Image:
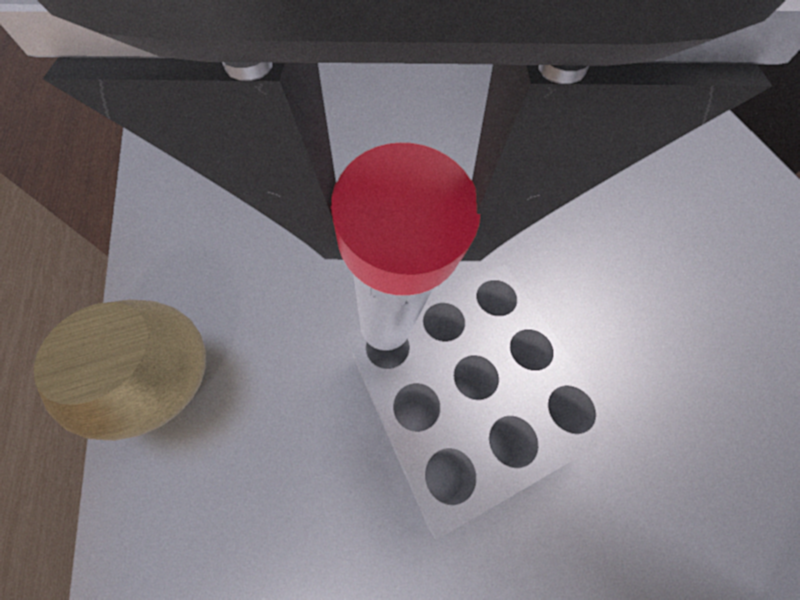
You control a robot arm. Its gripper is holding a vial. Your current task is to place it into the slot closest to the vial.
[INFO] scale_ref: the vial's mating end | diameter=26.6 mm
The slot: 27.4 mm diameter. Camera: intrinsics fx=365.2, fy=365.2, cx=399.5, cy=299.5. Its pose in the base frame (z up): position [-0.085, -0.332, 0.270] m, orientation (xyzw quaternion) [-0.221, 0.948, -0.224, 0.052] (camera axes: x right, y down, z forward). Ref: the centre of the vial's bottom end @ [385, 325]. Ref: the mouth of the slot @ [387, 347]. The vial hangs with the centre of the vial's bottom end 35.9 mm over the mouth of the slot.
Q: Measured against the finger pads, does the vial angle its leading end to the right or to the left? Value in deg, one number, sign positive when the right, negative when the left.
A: -4

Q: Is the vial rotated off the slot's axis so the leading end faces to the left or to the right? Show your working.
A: Leading end at [385, 325]
50 mm back along its center line: [390, 298]
If it were straight, that would be at [381, 277]
The difference has a component of 7.0 px to the right
At about 2.49 px/mm, that's 7.0 / 2.49 = 2.8 mm
Its upper end leans asin(2.8 / 50) = 3° that way, so its leading end points to the left
Final answer: left

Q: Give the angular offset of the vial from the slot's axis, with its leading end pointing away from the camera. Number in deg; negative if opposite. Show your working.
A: If it were straight, the vial would be seen about 23° from end-on
It's seen about 13° from end-on
Its upper end leans 23 - 13 = 10° nearer to the camera, so its leading end points further from the camera
Final answer: 10

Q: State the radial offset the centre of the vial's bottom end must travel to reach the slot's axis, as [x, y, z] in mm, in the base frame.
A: [0.1, -0.2, 0.0]

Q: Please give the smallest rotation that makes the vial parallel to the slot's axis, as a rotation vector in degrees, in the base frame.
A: [7, 8, 0]

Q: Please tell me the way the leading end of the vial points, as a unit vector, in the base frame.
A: [0.15, -0.13, -0.98]

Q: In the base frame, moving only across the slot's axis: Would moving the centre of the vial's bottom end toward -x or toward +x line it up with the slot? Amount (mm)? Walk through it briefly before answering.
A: Move to the right ≈ 0.0 mm, along [-0.85, -0.53, 0.00]
Move further from the camera ≈ 0.2 mm, along [0.53, -0.85, 0.00]
x: 0.0 × -0.85 + 0.2 × 0.53 = 0.1 mm
Final answer: 0.1 mm +x
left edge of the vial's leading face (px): [363, 327]
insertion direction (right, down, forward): [0.00, 0.45, 0.89]
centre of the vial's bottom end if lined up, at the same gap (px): [385, 324]
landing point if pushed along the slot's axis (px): [387, 347]
